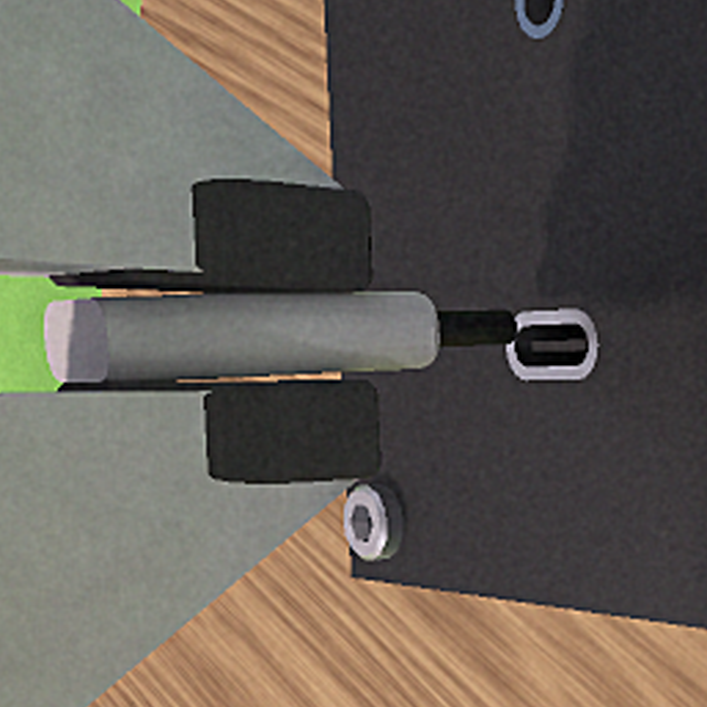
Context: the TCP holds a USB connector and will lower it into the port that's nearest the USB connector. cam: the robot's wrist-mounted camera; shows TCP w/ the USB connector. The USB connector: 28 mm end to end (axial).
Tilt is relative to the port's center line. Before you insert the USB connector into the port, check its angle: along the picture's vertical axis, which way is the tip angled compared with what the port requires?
Up
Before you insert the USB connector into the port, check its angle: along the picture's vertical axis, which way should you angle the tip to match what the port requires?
Down
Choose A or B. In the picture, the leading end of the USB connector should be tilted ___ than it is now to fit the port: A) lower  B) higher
A
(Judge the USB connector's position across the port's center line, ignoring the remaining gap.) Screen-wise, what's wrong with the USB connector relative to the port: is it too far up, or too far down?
It's too far up on the screen.
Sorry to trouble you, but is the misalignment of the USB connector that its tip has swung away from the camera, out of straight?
No
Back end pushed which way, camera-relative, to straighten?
Toward the camera.
